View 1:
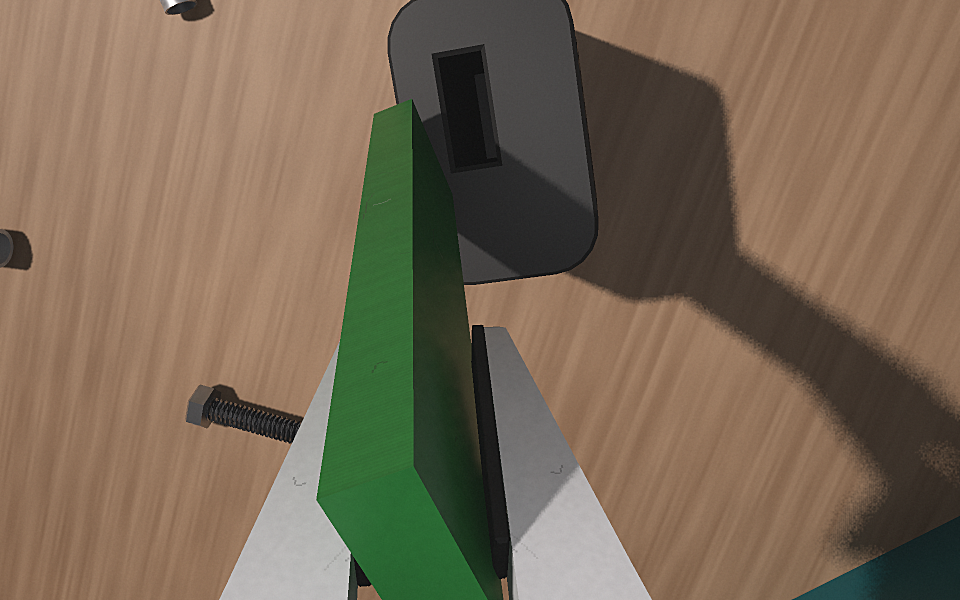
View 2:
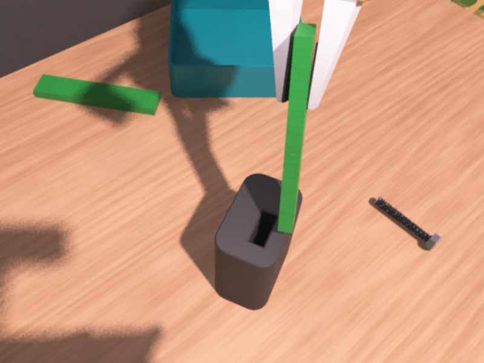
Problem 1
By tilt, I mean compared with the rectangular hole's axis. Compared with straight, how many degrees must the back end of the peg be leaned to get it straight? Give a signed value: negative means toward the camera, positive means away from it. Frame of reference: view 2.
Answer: -19.9°
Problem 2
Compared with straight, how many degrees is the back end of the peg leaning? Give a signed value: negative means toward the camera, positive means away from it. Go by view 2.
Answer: +19.9°
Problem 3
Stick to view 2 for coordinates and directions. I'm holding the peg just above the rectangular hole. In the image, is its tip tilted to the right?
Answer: Yes
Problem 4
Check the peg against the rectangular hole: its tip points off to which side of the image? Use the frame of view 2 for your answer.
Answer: Right
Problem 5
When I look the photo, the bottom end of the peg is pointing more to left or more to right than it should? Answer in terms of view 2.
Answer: right
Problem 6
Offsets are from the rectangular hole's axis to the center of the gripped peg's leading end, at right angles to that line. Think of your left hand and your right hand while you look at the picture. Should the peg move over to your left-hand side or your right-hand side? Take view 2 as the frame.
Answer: It should move over to the left-hand side.
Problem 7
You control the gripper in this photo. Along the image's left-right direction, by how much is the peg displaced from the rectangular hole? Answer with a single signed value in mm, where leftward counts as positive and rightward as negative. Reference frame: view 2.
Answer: -12.6 mm
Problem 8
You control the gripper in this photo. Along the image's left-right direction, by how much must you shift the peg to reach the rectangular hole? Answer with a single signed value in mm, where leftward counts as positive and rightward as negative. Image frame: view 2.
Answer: +12.6 mm
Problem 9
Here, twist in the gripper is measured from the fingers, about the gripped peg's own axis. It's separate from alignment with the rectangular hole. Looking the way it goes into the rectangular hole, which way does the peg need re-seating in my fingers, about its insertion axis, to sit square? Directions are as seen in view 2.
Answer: Clockwise
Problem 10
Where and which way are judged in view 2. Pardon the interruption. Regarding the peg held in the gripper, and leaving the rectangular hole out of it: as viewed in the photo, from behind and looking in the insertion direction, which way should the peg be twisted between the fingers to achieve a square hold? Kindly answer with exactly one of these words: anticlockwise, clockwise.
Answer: clockwise
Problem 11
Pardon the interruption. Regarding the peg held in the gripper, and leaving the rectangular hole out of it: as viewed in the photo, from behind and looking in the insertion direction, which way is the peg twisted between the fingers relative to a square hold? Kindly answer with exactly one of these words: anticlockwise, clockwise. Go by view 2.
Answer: anticlockwise
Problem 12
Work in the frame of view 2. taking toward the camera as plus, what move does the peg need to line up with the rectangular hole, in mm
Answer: +5.2 mm
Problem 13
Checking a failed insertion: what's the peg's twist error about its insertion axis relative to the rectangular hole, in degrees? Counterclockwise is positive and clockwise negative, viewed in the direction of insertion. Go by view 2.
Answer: 11.1°
